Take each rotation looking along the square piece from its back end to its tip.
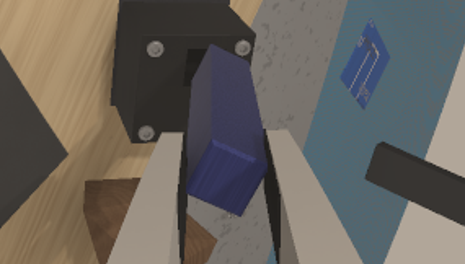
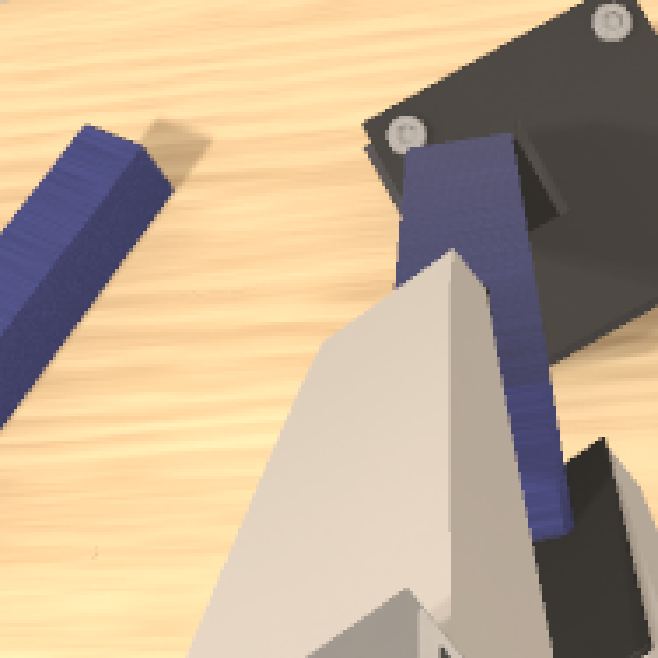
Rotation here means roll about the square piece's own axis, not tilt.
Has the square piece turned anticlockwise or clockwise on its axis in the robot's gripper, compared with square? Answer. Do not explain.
clockwise
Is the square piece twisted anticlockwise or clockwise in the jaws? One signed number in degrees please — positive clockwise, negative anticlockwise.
28
